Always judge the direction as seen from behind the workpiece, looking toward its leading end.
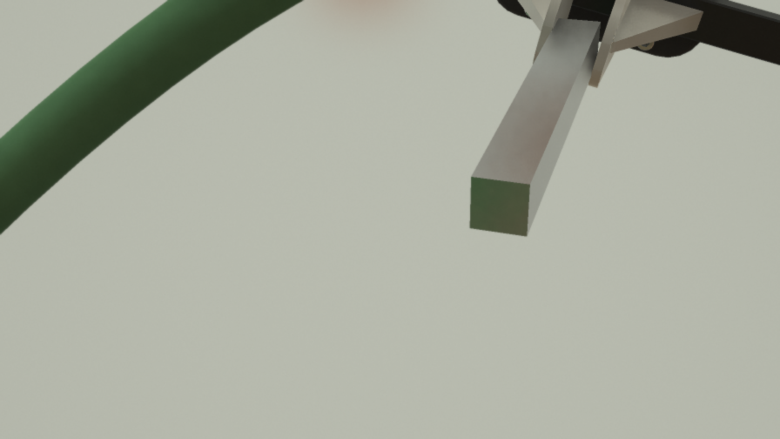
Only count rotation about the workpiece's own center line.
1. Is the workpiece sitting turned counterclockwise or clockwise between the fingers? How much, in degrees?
Clockwise, 12°

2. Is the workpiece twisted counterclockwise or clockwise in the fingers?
Clockwise
